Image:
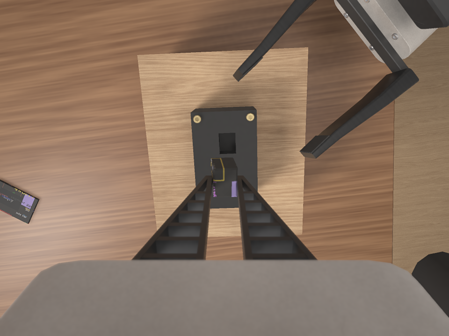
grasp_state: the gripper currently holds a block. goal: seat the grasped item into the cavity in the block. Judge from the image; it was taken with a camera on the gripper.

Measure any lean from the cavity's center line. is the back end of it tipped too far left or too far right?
right
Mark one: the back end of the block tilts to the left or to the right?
right
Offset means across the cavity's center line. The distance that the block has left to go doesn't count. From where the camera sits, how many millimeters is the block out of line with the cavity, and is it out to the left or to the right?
2.8 mm, to the left
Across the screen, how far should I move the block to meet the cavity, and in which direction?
2.8 mm to the right
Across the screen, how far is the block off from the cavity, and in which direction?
2.8 mm to the left
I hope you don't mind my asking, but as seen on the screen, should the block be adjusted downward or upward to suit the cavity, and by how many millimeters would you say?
Upward, 2.8 mm
